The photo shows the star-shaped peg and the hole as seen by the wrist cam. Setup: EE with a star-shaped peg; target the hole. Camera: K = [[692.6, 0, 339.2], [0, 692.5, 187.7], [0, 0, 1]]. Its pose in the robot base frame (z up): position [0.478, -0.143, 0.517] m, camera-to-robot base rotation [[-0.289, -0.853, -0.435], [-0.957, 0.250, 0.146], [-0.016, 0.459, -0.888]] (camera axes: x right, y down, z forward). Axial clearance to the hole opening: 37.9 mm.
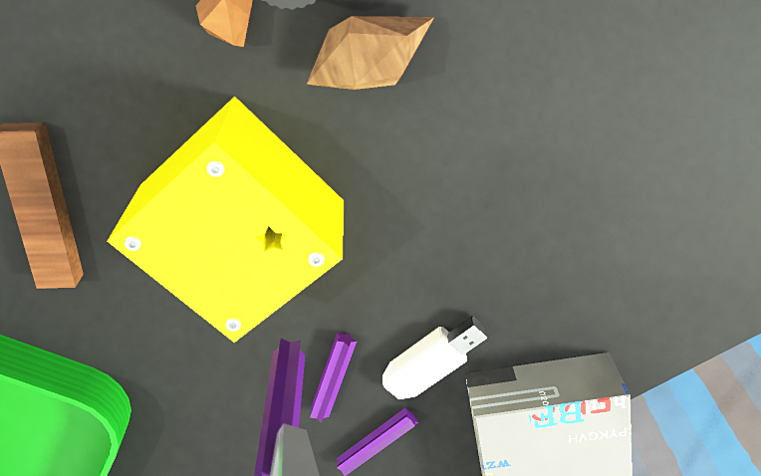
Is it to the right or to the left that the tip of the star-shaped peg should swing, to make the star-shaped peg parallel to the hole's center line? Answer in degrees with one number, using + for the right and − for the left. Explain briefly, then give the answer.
Tip at [289, 349]
20 mm back along its center line: [282, 408]
If it were straight, that would be at [282, 408]
The difference has a component of 0.0 px to the left
At about 4.45 px/mm, that's 0.0 / 4.45 = 0.0 mm
Its back end leans asin(0.0 / 20) = 0° that way
=> 0

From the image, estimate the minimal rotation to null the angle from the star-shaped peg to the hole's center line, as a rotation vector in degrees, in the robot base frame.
[0, 0, 0]

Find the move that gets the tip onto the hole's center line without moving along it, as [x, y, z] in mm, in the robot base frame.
[10.8, 5.1, 0.0]

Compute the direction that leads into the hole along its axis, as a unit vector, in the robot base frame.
[0.00, 0.00, -1.00]

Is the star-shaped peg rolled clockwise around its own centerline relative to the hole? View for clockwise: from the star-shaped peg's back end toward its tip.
no

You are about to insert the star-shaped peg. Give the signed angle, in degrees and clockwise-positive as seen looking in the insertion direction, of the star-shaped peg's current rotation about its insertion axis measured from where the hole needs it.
-22°

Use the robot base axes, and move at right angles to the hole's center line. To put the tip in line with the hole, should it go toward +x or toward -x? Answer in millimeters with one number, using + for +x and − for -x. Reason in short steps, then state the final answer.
Move to the right ≈ -9.4 mm, along [-0.44, -0.90, 0.00]
Move further from the camera ≈ -7.4 mm, along [-0.90, 0.44, 0.00]
x: -9.4 × -0.44 + -7.4 × -0.9 = 10.8 mm
=> 10.8

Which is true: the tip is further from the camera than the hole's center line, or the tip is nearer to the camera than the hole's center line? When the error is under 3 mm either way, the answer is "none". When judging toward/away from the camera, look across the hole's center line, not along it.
further

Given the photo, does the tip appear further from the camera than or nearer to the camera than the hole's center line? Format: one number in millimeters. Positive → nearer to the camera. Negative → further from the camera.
-7.4

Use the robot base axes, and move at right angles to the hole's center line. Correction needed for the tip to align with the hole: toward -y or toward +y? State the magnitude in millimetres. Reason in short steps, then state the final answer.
Move to the right ≈ -9.4 mm, along [-0.44, -0.90, 0.00]
Move further from the camera ≈ -7.4 mm, along [-0.90, 0.44, 0.00]
y: -9.4 × -0.9 + -7.4 × 0.44 = 5.2 mm
=> +y, 5.2 mm
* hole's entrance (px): [271, 239]
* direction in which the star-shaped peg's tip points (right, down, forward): [0.02, -0.46, 0.89]
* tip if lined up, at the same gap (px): [255, 320]
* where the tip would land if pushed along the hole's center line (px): [299, 265]
